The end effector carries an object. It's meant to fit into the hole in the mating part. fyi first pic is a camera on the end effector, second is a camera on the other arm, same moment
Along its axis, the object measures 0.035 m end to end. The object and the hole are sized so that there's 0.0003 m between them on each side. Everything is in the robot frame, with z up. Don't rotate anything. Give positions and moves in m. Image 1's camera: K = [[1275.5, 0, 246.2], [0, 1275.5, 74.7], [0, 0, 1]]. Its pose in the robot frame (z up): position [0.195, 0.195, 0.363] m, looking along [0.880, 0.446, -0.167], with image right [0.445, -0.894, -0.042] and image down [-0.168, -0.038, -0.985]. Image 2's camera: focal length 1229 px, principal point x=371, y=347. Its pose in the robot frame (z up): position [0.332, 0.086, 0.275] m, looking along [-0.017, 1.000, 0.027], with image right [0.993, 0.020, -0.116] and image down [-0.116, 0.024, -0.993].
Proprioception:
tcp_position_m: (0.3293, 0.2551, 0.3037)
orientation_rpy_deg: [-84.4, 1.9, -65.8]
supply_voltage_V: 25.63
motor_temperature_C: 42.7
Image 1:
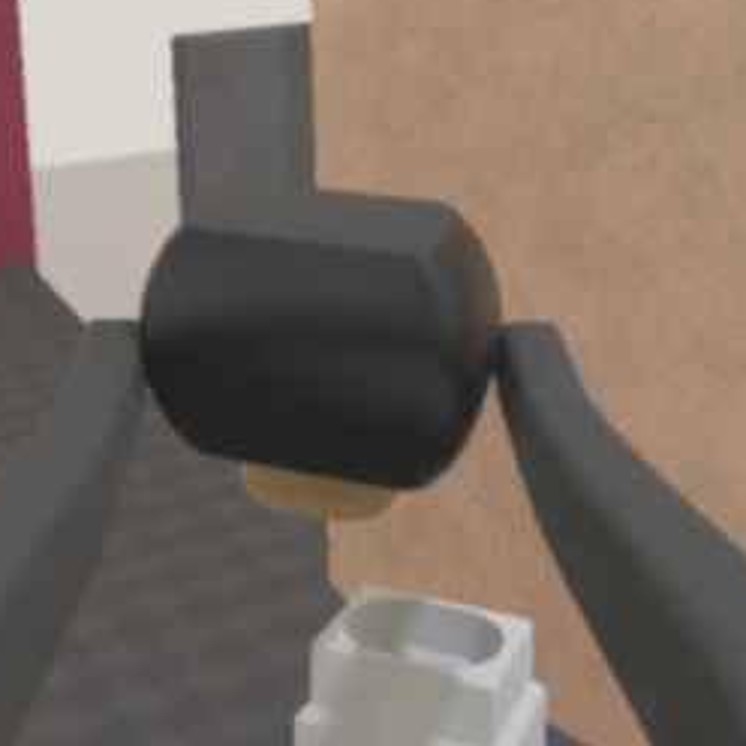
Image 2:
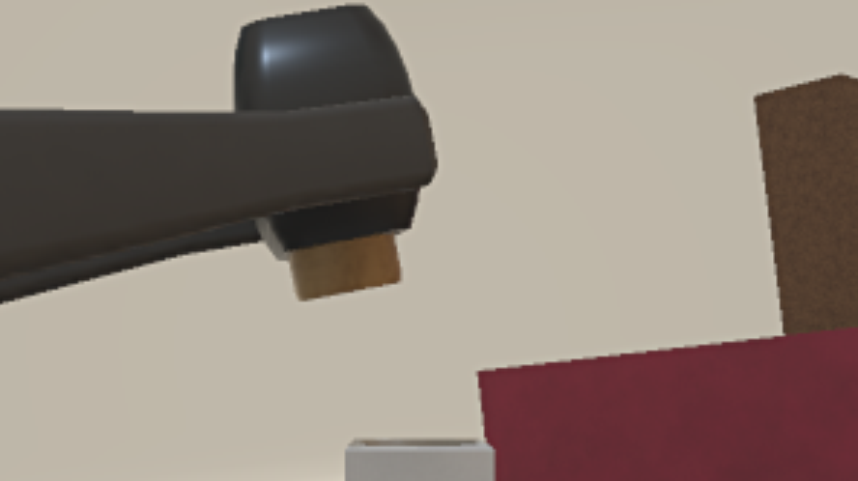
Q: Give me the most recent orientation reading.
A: [-84.4, 1.9, -65.8]
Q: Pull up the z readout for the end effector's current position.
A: 0.3037 m
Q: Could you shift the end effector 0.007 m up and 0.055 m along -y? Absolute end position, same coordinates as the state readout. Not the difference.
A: (0.3293, 0.2001, 0.3107)
